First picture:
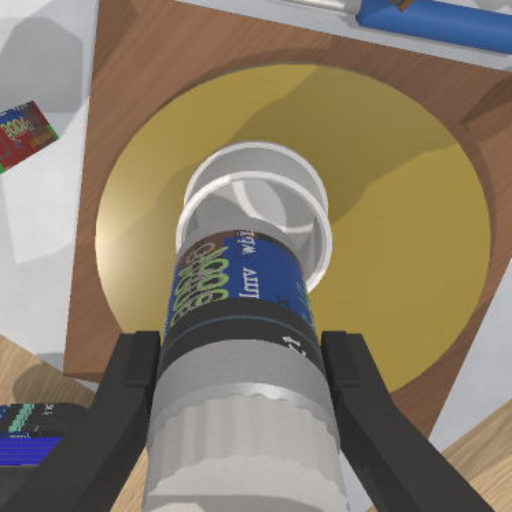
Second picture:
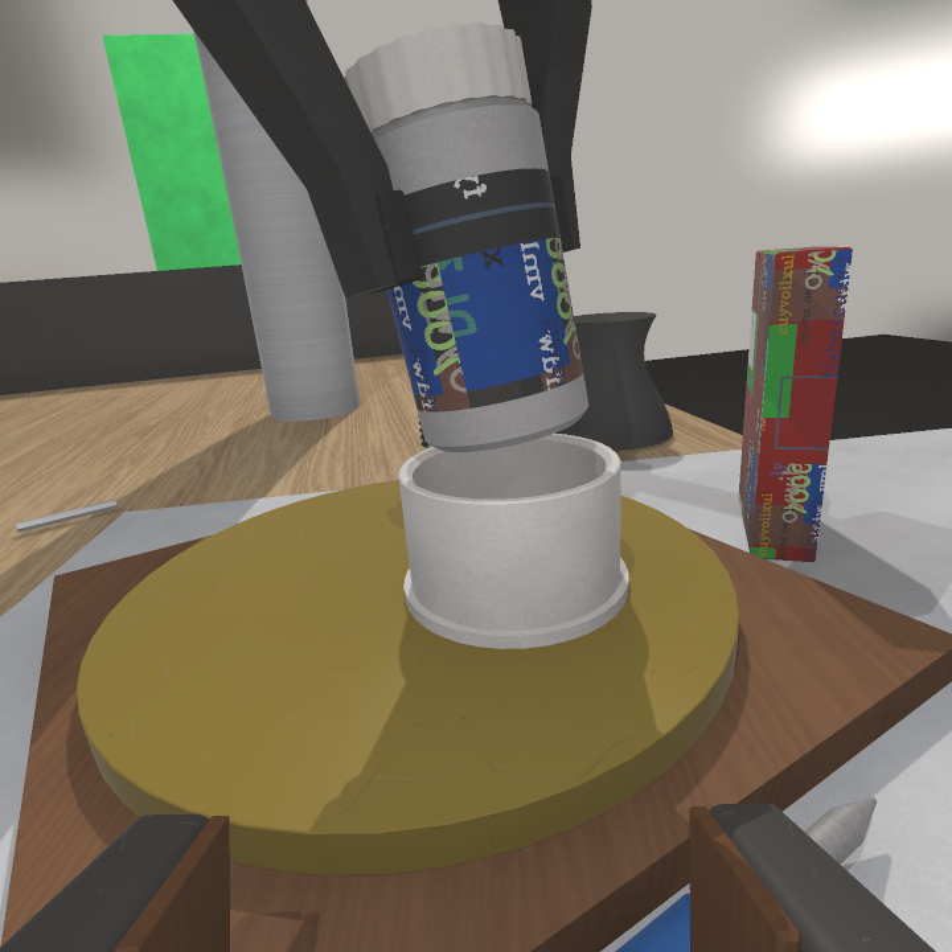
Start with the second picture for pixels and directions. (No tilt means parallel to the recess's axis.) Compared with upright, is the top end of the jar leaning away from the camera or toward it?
away
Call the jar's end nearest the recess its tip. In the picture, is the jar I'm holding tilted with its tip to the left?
No
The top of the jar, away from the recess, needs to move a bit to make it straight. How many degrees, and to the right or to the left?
8° to the right
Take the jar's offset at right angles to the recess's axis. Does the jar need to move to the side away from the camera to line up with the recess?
No
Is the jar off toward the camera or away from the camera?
away from the camera
